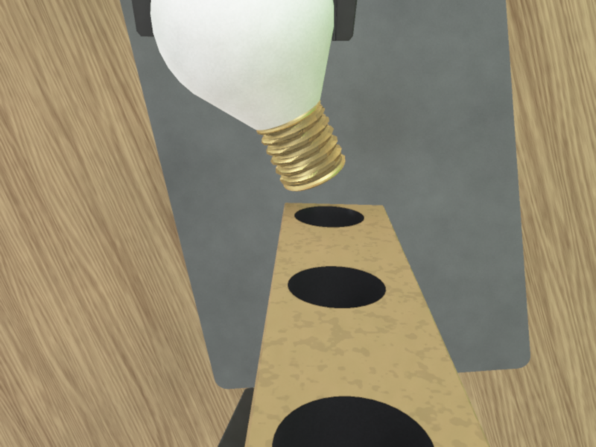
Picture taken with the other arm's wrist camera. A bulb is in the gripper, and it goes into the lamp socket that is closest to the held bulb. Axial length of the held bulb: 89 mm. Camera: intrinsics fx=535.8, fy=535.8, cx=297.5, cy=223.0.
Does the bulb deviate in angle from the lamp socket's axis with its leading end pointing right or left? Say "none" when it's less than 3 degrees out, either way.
Right
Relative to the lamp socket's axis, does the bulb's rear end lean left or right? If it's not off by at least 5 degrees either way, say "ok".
Left
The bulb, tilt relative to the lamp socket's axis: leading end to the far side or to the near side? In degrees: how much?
Far side, 11 degrees
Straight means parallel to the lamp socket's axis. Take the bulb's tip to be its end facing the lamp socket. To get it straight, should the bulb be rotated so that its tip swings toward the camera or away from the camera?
Toward the camera
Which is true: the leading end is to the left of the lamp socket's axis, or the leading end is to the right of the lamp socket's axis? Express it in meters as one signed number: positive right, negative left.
-0.0060
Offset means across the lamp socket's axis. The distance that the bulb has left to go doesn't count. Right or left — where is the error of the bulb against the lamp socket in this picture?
Left
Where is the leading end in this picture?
(314, 173)
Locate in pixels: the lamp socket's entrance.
(329, 216)
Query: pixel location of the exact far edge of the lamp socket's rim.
(329, 206)
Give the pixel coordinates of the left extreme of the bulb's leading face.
(286, 184)
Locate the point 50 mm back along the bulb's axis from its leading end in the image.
(257, 47)
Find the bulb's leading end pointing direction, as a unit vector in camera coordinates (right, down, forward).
[0.40, 0.81, 0.44]
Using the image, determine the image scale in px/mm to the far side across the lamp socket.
0.8
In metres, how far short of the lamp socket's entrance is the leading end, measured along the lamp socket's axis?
0.0165 m
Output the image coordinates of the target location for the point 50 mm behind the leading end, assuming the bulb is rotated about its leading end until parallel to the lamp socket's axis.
(319, 32)
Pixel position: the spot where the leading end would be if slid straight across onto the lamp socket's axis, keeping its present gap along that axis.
(330, 174)
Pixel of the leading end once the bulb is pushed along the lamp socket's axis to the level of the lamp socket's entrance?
(313, 215)
